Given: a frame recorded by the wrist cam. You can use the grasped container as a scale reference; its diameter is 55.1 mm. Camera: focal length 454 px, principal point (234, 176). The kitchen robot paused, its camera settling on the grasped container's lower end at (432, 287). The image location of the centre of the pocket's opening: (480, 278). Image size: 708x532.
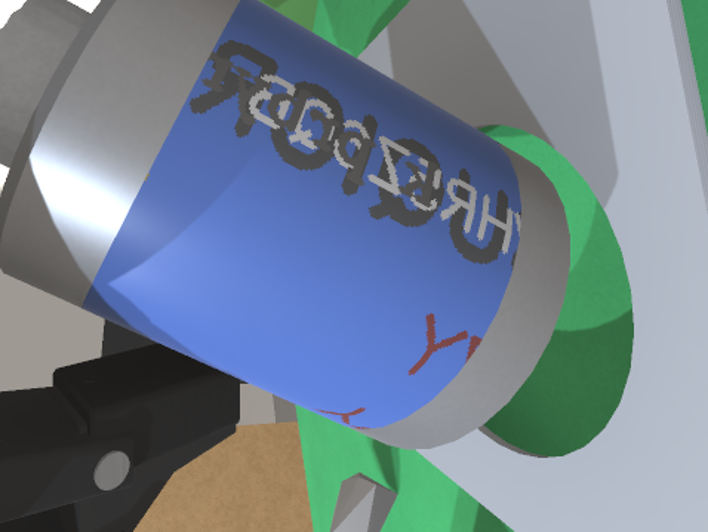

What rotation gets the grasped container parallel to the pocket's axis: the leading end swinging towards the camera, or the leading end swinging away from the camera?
Towards
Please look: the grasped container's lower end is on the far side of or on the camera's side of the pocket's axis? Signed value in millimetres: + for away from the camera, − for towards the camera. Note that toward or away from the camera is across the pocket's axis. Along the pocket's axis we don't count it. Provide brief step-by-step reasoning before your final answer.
Leading end at (432, 287), pocket at (480, 278)
Gap along the axis ≈ 13.8 mm
Pushed straight in, it lands at (501, 285)
Its miss has a component of 19.2 px towards the camera
Scale that way ≈ 3.45 px/mm
Offset = 19.2 / 3.45 = 5.6 mm
Final answer: -5.6
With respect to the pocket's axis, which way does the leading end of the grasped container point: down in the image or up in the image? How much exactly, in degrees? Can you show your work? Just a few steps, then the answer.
Leading end at (432, 287)
50 mm back along its center line: (189, 162)
If it were straight, that would be at (156, 297)
The difference has a component of 128.7 px up in the image
At about 5.92 px/mm, that's 128.7 / 5.92 = 21.7 mm
Its back end leans asin(21.7 / 50) = 26° that way, so its leading end points down in the image
Final answer: Down, 26 deg
